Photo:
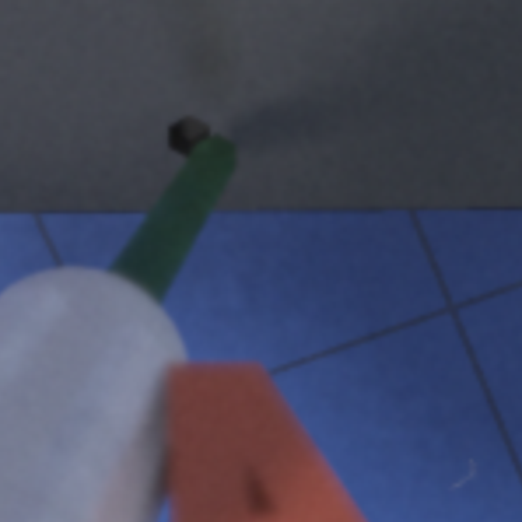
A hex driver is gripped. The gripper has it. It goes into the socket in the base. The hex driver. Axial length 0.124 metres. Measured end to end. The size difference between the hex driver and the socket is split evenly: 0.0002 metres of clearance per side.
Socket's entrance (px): (189, 136)
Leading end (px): (217, 155)
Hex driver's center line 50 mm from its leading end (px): (145, 268)
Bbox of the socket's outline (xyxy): [168, 116, 210, 157]
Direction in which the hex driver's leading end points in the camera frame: [0.19, -0.12, 0.98]
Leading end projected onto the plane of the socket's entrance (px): (215, 117)
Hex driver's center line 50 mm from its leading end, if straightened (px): (235, 475)

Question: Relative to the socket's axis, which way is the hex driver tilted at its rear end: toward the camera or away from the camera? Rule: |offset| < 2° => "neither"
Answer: Toward

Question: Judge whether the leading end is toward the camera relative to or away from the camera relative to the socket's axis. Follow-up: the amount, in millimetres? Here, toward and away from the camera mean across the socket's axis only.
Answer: Toward, 1.7 mm

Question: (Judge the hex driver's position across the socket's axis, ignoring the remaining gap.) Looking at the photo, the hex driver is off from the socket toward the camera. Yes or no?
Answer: Yes

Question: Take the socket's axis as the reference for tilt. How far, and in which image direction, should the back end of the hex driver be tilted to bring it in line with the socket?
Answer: 6° to the right

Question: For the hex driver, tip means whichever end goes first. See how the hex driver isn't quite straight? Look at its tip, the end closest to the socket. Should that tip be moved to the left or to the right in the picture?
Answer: Left
